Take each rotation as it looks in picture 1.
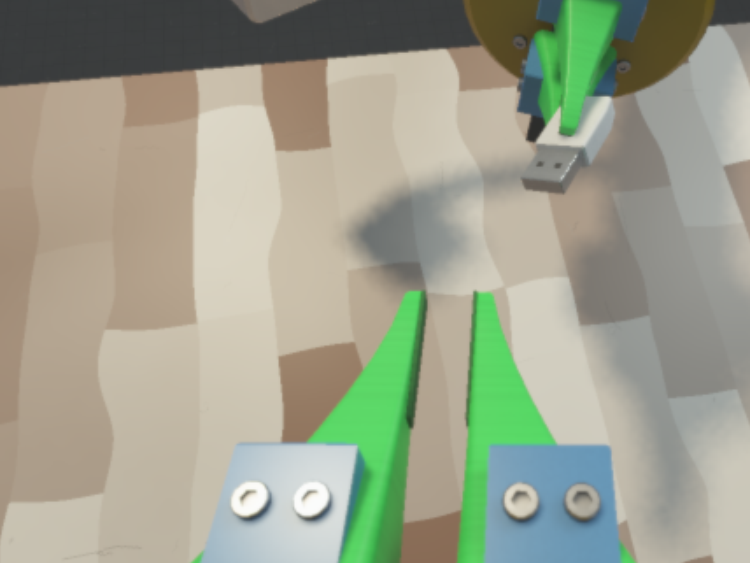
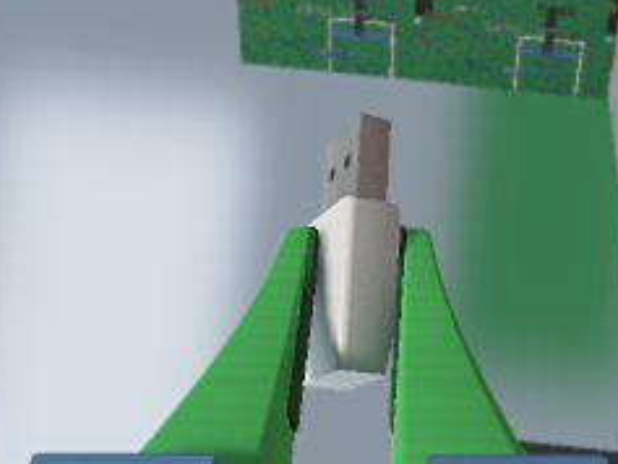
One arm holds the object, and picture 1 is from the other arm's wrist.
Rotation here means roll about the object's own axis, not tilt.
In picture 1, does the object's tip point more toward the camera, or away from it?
Toward
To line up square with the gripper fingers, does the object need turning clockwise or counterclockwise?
Clockwise
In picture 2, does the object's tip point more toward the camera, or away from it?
Away
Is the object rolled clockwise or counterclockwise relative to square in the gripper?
Counterclockwise
